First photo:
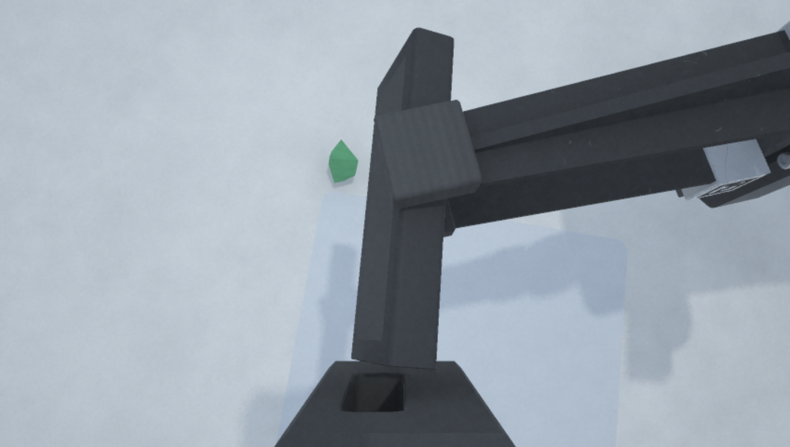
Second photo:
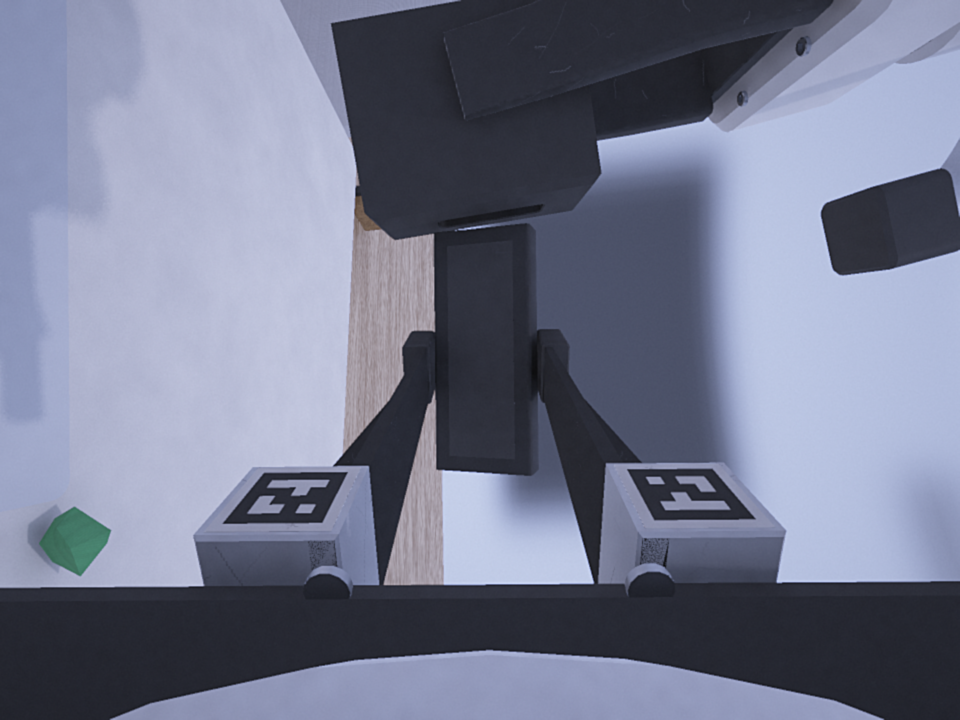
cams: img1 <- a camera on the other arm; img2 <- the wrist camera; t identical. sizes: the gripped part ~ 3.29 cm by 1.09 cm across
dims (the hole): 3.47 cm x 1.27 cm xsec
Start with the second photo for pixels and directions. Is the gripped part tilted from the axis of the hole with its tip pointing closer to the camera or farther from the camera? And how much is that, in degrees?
farther, 5°
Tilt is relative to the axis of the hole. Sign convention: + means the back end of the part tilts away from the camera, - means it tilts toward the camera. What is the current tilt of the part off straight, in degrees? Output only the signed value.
-5
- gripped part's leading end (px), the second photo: [484, 231]
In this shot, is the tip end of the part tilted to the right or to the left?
It's tilted to the right.
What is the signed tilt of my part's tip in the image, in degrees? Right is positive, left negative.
8°
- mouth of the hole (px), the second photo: [491, 216]
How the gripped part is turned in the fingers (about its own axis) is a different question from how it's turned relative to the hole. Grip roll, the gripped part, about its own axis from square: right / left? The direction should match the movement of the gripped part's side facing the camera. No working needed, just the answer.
left
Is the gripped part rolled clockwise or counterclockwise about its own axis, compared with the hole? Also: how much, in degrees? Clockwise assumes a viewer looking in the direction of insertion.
counterclockwise, 18°
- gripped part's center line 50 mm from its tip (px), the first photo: [404, 163]
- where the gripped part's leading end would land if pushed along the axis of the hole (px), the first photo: [388, 385]
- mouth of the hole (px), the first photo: [375, 389]
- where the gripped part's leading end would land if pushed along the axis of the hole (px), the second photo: [481, 216]
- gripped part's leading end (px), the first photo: [388, 363]
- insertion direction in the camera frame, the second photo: [-0.16, -0.98, -0.07]
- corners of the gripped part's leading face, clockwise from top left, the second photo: [431, 232], [529, 222], [536, 231], [444, 240]
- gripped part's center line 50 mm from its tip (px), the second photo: [486, 383]
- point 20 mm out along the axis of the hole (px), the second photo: [500, 276]
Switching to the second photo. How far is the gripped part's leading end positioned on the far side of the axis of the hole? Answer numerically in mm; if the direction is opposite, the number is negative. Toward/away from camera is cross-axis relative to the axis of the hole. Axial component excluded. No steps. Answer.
-3
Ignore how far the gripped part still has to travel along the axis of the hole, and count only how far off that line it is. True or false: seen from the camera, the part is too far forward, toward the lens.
True
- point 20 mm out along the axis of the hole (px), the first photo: [376, 299]
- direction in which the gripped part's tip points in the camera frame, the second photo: [-0.01, -1.00, 0.00]
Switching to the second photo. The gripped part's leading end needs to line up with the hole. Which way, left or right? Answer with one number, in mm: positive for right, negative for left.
+3
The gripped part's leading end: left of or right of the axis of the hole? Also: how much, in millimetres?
left, 3 mm
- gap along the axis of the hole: 5 mm
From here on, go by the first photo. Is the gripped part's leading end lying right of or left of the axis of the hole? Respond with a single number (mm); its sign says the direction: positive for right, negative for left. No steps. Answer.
+3
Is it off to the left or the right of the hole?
right
